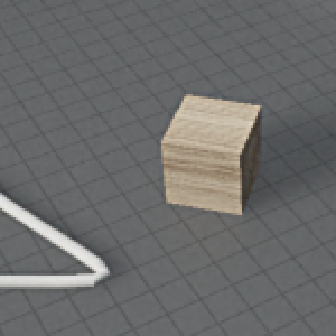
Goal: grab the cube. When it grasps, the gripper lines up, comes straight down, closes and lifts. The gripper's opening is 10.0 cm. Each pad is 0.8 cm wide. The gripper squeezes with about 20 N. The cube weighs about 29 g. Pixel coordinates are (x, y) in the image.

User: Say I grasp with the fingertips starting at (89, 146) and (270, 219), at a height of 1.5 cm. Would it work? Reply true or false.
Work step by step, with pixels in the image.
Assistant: Way in: clear.
The fingers overlap it by 2.2 cm from their tips.
They only catch its edge, so the first finger pushes it aside.
Answer: false
